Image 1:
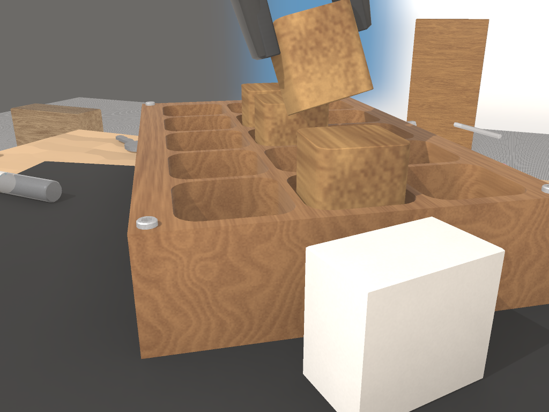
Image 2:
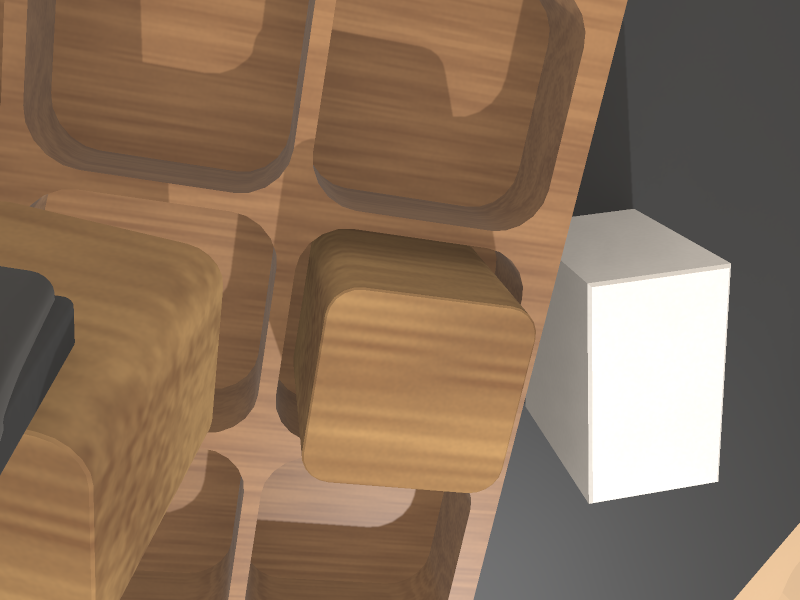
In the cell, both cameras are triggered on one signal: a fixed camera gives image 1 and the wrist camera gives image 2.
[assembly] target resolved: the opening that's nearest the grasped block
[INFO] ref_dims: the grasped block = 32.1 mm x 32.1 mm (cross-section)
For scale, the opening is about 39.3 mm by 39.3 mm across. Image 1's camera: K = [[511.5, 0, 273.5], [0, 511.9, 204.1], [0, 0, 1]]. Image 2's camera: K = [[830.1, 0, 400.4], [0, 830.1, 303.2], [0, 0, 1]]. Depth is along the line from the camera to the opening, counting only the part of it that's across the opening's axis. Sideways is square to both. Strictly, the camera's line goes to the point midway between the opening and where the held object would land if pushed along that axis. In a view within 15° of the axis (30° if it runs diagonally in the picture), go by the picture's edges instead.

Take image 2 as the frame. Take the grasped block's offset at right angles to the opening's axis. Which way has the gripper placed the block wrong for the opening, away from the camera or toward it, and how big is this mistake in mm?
Toward the camera, 5.8 mm.

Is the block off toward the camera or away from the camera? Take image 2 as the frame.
toward the camera

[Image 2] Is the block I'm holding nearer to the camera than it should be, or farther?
It's nearer than it should be.

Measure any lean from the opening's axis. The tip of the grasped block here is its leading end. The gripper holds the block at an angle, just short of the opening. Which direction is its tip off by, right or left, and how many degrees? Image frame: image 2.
Right, 10.2 degrees

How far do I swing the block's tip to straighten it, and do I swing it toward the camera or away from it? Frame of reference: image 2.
17.7°, away from the camera

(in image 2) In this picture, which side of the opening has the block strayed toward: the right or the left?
It has strayed toward the left.

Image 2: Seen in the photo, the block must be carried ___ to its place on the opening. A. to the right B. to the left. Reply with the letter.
A
